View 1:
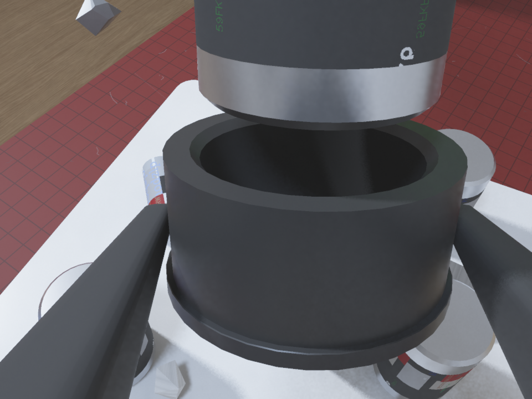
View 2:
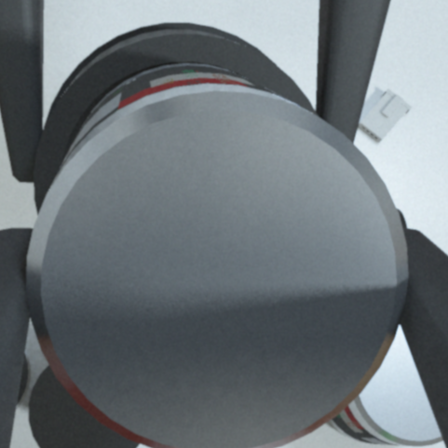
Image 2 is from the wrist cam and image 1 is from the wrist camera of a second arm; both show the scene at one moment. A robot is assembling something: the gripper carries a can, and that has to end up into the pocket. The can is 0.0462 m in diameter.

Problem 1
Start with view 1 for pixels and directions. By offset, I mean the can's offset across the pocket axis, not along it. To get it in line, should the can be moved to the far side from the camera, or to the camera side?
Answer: To the far side from the camera, 3.3 mm.
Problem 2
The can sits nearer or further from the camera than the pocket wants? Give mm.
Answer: Nearer, 3.3 mm.
